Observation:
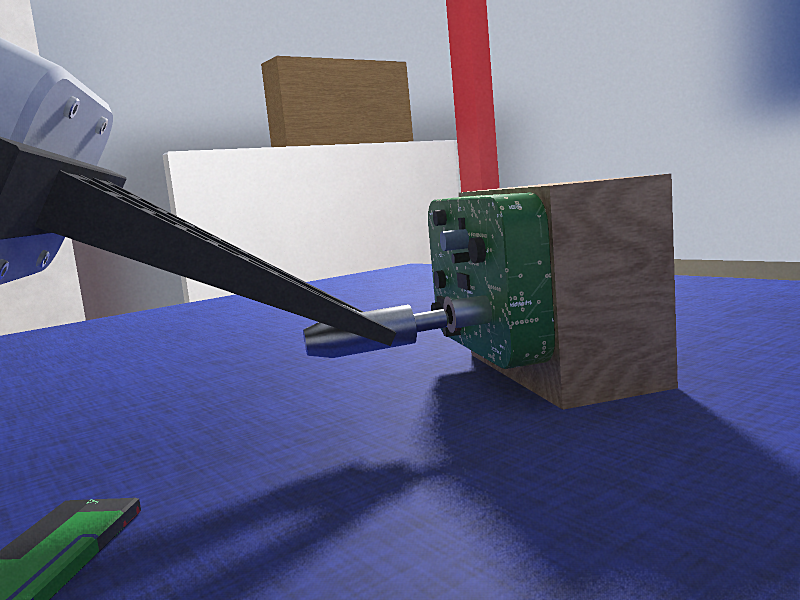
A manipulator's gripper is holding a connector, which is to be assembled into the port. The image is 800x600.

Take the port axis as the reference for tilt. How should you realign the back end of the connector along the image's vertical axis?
Tilt it up
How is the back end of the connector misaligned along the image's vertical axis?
Tilted down
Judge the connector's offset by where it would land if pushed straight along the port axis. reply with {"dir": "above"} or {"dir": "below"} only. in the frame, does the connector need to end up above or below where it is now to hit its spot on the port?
{"dir": "above"}
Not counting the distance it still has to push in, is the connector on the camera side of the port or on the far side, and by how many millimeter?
On the camera side, 5.2 mm.
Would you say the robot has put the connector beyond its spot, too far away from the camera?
No
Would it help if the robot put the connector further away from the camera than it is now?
Yes
